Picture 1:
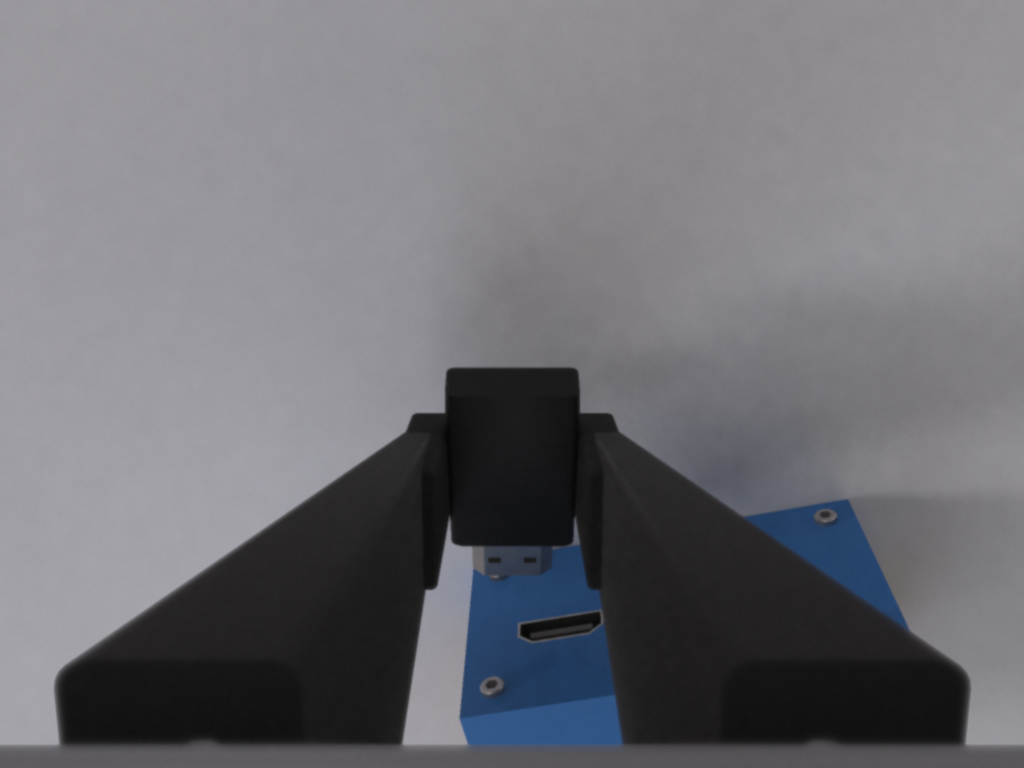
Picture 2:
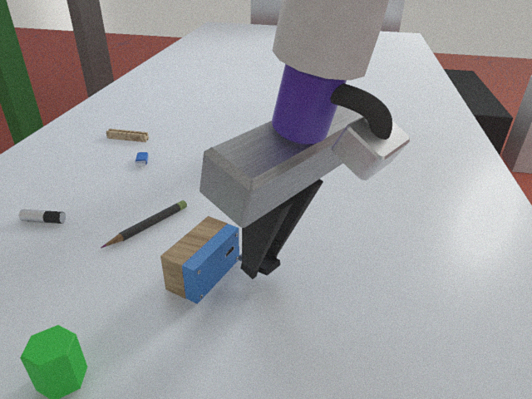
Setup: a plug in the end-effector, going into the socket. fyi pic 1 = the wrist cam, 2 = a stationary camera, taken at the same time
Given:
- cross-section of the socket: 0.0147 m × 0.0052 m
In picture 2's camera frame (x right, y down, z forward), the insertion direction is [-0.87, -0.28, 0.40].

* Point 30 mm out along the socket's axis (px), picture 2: x=255, y=261
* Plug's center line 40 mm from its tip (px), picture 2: x=271, y=266

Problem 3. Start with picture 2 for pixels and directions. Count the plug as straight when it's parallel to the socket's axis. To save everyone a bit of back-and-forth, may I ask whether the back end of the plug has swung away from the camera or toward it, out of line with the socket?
Toward

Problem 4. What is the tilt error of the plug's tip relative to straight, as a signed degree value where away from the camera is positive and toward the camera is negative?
+18°
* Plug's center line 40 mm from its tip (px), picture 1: x=512, y=393
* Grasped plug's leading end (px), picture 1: x=512, y=566
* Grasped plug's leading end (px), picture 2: x=242, y=254
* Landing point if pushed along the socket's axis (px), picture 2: x=233, y=251
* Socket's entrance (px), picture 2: x=229, y=251
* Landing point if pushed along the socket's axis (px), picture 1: x=526, y=617
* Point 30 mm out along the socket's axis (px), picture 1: x=524, y=487
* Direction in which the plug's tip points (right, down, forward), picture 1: [0.00, 0.78, 0.63]
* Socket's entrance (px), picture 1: x=560, y=627
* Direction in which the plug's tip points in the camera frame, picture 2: [-0.73, -0.20, 0.66]

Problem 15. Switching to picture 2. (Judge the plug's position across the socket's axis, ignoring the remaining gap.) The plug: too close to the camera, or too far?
Too far

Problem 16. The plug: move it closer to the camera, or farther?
Closer
